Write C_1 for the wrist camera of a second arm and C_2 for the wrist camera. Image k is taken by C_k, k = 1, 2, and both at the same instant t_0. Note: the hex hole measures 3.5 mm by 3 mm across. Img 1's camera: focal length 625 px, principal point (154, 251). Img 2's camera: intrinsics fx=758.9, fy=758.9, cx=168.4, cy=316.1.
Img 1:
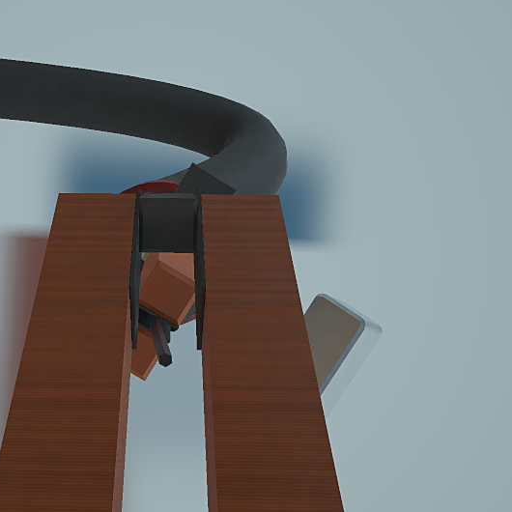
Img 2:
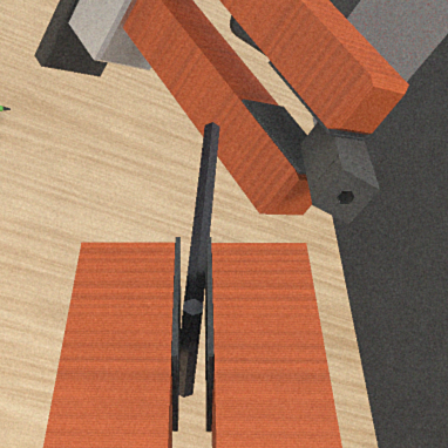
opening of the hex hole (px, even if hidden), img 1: (168, 215)
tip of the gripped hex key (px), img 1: (165, 360)
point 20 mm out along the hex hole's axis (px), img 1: (168, 209)
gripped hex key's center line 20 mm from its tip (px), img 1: (158, 337)
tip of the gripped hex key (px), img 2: (212, 129)
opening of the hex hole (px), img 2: (345, 197)
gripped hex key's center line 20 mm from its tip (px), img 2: (204, 196)
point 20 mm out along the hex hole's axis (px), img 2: (362, 262)
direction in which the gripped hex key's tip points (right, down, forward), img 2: [0.10, -0.71, 0.69]
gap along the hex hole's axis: 0.9 mm
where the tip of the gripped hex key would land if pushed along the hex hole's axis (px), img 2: (211, 126)
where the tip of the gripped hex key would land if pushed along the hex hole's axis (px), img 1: (165, 361)
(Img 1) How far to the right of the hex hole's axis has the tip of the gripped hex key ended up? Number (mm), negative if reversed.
-0.5
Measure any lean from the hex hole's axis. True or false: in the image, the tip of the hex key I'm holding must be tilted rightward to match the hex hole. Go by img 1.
False
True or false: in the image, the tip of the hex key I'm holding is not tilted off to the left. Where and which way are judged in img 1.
True
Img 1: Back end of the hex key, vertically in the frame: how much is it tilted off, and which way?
2°, down
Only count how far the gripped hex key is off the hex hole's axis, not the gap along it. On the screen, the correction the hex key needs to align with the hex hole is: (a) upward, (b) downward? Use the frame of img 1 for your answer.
(a) upward
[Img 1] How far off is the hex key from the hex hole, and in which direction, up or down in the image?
30.1 mm down
